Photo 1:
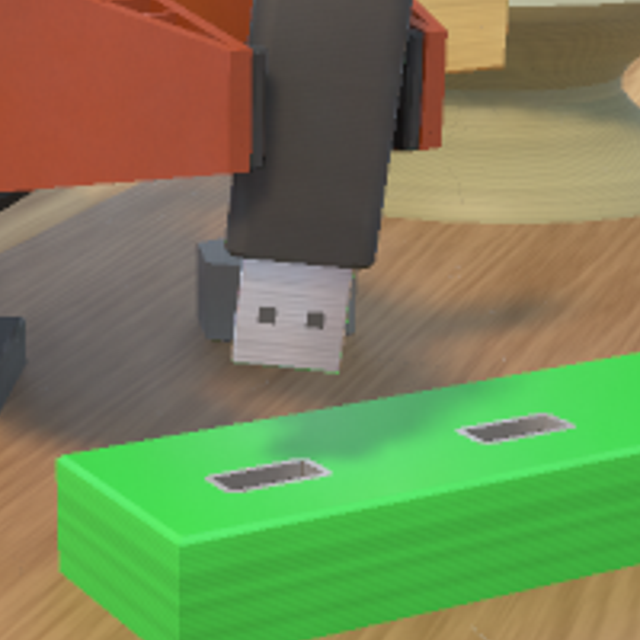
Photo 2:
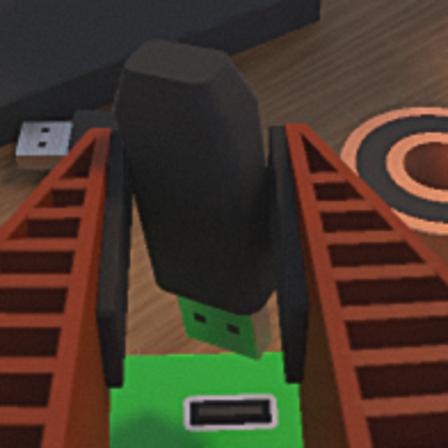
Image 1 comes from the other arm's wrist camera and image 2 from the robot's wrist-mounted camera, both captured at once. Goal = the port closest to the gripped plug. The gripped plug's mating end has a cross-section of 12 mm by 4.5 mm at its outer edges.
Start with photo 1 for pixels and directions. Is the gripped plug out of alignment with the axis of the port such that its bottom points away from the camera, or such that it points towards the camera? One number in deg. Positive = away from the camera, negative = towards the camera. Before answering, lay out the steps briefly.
If it were straight, the gripped plug would be seen about 73° from end-on
It's seen about 78° from end-on
Its upper end leans 78 - 73 = 5° away from the camera, so its bottom points towards the camera
Answer: -5

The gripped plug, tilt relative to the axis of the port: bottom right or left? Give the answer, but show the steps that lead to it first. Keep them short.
Bottom at [284, 363]
30 mm back along its center line: [320, 89]
If it were straight, that would be at [291, 91]
The difference has a component of 29.1 px right
At about 9.53 px/mm, that's 29.1 / 9.53 = 3.1 mm
Its upper end leans asin(3.1 / 30) = 6° that way, so its bottom points left
Answer: left

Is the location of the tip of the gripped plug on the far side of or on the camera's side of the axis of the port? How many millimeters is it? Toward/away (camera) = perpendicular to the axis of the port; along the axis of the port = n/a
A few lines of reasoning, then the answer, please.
Photo 1: bottom at [284, 363], port at [268, 475]
Photo 2: bottom at [229, 338], port at [230, 412]
Let g be the gap along the axis, d the offset away from photo 1's camera, and s the offset to the right in photo 1
s ≈ 1.5 mm
In photo 1 it looks 12.5 mm out along the axis: 0.94 g + 0.35 d = 12.5
In photo 2 it looks 10.7 mm out along the axis: 0.6 g - 0.7 d + 0.39 s = 10.7
Solving: g = 14.2 mm, d = -2.3 mm
Answer: 2.3 mm to the camera's side

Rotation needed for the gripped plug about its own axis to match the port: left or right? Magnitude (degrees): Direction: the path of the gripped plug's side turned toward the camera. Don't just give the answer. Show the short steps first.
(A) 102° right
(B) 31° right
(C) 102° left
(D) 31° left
Across its bottom, its midline runs from [230, 358] to [338, 369]
Matched to the port, that would run from [238, 365] to [329, 362]
So it's rolled about 31° left
Answer: B

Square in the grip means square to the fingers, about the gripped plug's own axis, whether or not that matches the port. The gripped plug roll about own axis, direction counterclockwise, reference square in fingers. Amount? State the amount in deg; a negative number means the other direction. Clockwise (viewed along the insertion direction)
-31

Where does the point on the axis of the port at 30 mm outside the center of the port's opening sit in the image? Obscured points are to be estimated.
[273, 219]

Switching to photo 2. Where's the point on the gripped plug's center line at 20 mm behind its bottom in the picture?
[209, 239]

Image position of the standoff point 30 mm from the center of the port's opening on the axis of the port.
[231, 274]

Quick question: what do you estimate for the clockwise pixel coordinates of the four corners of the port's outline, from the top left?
[189, 401], [270, 398], [272, 423], [189, 426]

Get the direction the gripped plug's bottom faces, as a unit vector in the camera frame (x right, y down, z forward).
[0.14, 0.81, 0.57]

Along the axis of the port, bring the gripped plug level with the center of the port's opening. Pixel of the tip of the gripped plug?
[228, 398]

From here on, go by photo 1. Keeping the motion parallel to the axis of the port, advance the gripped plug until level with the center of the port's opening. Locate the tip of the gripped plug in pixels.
[281, 482]

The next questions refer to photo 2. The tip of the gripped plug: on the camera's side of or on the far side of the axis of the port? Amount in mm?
2.7 mm to the far side

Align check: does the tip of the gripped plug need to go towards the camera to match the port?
yes
